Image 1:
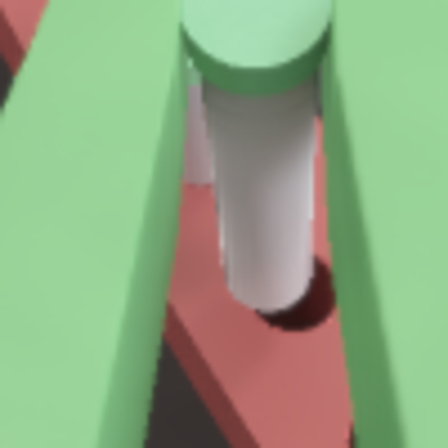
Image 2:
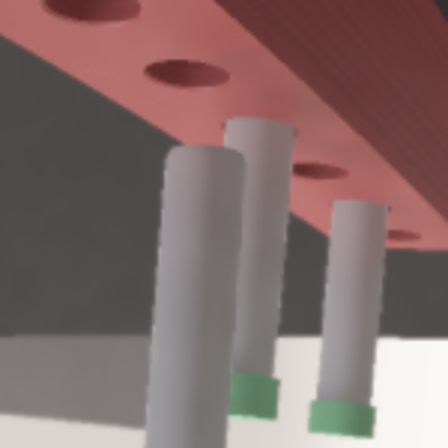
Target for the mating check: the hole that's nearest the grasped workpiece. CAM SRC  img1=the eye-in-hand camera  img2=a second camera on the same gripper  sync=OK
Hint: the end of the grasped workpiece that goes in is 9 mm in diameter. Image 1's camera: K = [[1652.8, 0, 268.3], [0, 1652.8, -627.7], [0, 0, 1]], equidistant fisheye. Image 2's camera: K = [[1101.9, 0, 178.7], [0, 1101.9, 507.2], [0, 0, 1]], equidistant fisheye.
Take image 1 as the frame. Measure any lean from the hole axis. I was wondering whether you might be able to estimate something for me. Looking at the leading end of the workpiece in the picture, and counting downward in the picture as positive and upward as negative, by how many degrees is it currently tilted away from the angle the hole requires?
+1.5°
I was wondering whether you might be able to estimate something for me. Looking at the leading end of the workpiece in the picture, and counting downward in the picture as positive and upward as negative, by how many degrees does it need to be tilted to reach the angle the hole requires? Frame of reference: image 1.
-1.5°
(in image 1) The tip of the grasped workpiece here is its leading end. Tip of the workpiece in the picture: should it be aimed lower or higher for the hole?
higher
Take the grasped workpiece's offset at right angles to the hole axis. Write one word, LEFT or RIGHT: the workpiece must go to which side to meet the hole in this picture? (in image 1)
RIGHT
